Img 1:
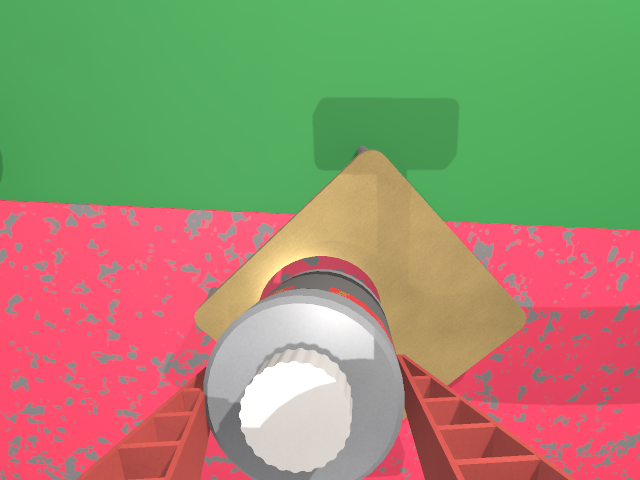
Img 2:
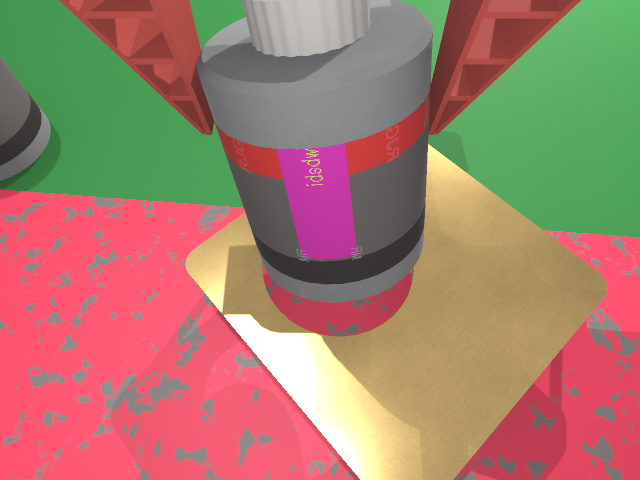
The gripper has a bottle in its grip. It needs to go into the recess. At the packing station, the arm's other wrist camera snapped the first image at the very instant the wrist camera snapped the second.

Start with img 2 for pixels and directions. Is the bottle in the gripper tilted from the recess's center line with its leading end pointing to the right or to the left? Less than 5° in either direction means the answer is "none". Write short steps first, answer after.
Leading end at (340, 240)
50 mm back along its center line: (324, 124)
If it were straight, that would be at (348, 156)
The difference has a component of 28.1 px to the left
At about 3.41 px/mm, that's 28.1 / 3.41 = 8.2 mm
Its back end leans asin(8.2 / 50) = 9° that way, so its leading end points to the right
So: Right
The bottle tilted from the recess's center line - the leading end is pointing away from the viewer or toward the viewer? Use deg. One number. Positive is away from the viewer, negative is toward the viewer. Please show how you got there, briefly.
If it were straight, the bottle would be seen about 28° from end-on
It's seen about 45° from end-on
Its back end leans 45 - 28 = 17° away from the viewer, so its leading end points toward the viewer
So: -17
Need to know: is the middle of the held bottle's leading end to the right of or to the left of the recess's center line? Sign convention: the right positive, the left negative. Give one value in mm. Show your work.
Leading end at (340, 240), recess at (337, 261)
Gap along the axis ≈ 18.9 mm
Pushed straight in, it lands at (339, 261)
Its miss has a component of 1.2 px to the right
Scale that way ≈ 2.36 px/mm
Offset = 1.2 / 2.36 = 0.5 mm
So: 0.5
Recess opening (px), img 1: (319, 313)
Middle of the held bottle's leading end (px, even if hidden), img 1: (323, 332)
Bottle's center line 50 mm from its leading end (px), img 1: (311, 368)
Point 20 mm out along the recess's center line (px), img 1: (322, 334)
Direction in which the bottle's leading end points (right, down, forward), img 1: [0.09, -0.04, 0.99]
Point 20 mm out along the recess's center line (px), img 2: (339, 239)
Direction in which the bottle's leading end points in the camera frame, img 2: [0.14, 0.71, 0.69]
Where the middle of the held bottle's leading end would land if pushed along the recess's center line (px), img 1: (320, 313)
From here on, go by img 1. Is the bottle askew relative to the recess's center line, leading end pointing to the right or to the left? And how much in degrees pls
Right, 7°
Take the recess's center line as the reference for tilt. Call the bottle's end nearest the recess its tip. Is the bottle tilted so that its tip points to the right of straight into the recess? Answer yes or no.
yes
